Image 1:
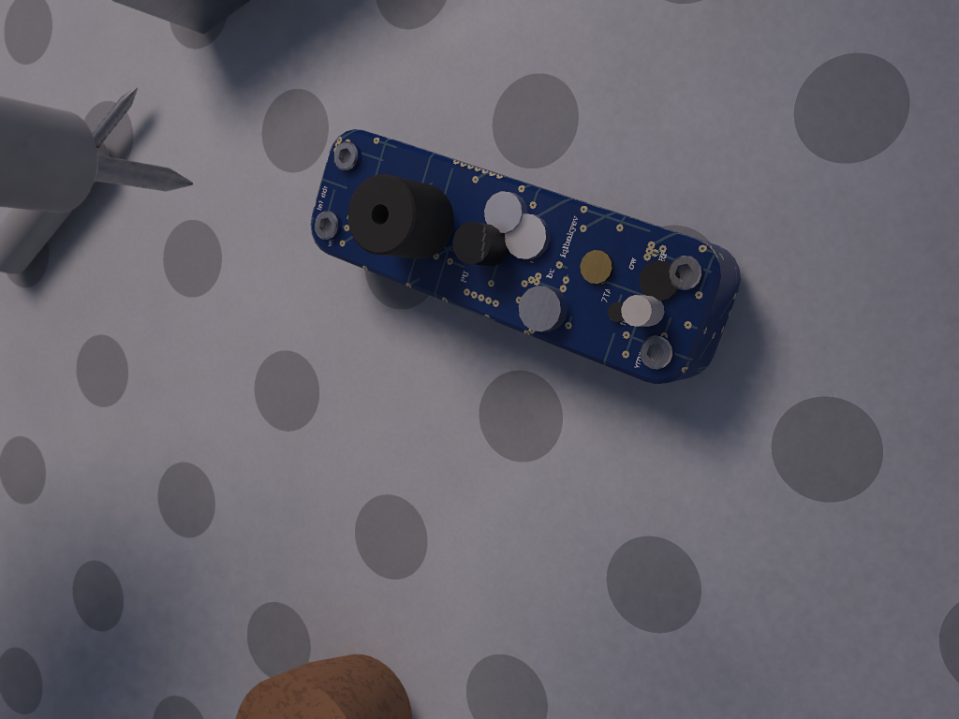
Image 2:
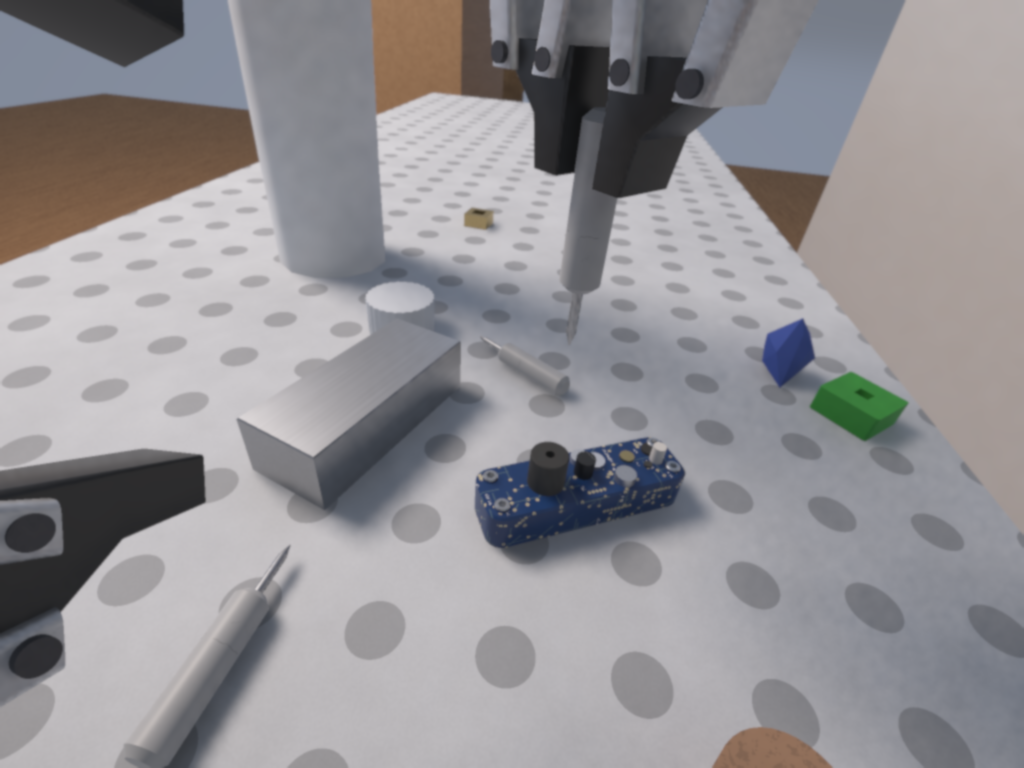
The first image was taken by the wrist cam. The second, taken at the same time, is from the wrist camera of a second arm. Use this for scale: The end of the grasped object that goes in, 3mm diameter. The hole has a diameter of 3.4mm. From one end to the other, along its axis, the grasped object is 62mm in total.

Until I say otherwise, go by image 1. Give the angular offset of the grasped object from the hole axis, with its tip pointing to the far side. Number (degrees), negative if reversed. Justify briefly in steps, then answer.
Tip at (191, 183)
20 mm back along its center line: (62, 162)
If it were straight, that would be at (62, 162)
The difference has a component of 0.3 px to the near side
At about 6.34 px/mm, that's 0.3 / 6.34 = 0.0 mm
Its rear end leans asin(0.0 / 20) = 0° that way
=> 0
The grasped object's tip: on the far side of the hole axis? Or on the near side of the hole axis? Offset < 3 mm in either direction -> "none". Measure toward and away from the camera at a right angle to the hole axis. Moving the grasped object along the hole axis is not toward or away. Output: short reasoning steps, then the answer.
Image 1: tip at (191, 183), hole at (380, 214)
Image 2: tip at (568, 345), hole at (550, 454)
Let g be the gap along the axis, d the offset away from image 1's camera, and s the offset downward in image 1
s ≈ 0.1 mm
In image 1 it looks 24.4 mm out along the axis: 0.55 g + 0.84 d = 24.4
In image 2 it looks 32.2 mm out along the axis: 0.72 g - 0.43 d - 0.54 s = 32.2
Solving: g = 44.7 mm, d = -0.2 mm
=> none
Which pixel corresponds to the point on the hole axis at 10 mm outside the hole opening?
(346, 208)
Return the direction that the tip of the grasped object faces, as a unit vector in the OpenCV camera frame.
[0.45, -0.04, 0.89]
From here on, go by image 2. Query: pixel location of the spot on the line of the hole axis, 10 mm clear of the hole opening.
(553, 432)
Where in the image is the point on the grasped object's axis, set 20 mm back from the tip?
(579, 282)
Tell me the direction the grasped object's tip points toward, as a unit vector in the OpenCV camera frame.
[-0.08, 0.80, 0.59]
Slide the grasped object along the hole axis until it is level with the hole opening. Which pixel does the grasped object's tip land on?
(550, 454)
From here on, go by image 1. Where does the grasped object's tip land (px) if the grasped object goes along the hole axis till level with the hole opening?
(380, 215)
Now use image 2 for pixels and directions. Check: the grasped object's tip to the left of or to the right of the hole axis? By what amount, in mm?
0.1 mm right
